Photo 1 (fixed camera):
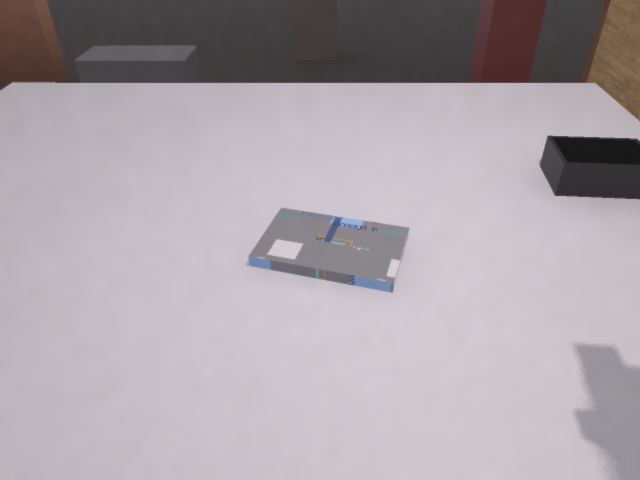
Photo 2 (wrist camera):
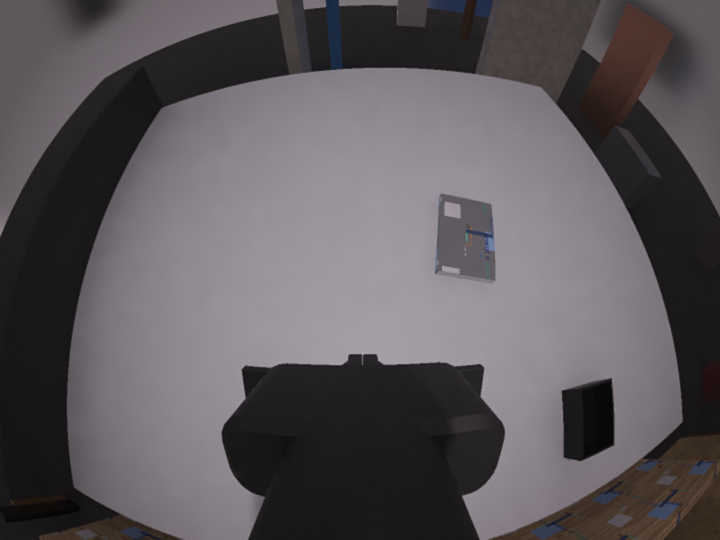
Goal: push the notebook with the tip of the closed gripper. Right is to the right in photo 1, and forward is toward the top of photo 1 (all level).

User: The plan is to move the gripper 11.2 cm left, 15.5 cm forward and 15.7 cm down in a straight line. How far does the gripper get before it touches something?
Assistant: About 22.6 cm
